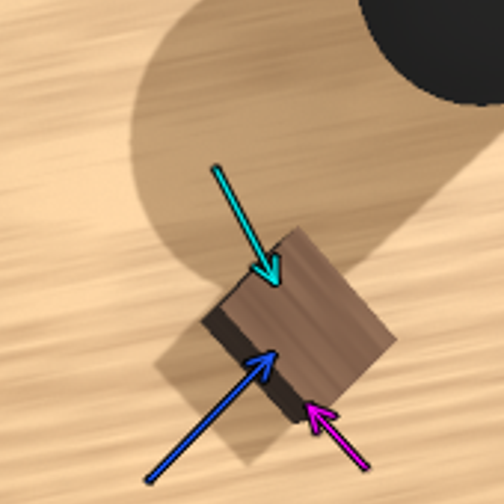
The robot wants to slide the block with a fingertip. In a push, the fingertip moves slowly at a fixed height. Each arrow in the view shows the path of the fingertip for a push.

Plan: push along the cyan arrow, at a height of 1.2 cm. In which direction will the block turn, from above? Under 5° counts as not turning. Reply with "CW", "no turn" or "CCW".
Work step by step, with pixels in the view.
The push goes from (216, 169) to (275, 282).
In the view, it goes mostly down.
The center of mass is at (295, 330). Projected to the push's height, it's at (299, 328).
The push's line passes through the center of mass.
Pushing down, through the center of mass, slides it with almost no turn.
Answer: no turn
